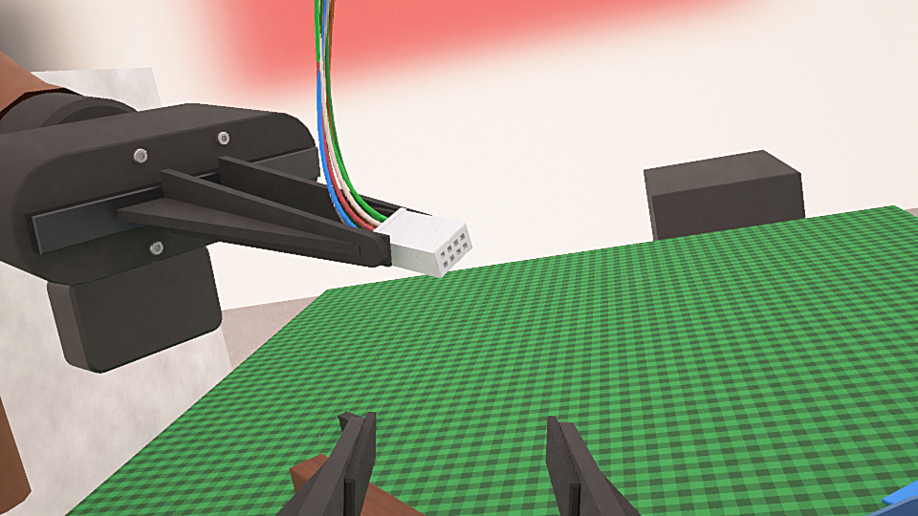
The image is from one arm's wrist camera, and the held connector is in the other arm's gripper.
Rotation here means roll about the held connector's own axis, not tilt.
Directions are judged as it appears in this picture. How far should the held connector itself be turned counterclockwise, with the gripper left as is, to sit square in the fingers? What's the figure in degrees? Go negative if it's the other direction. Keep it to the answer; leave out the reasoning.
-18
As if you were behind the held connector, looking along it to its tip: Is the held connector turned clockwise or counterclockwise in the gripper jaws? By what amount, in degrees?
clockwise, 18°
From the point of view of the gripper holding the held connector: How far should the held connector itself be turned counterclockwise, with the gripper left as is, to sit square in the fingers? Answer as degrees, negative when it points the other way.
+18
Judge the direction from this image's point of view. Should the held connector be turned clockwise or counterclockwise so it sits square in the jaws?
clockwise
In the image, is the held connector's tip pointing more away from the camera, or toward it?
toward
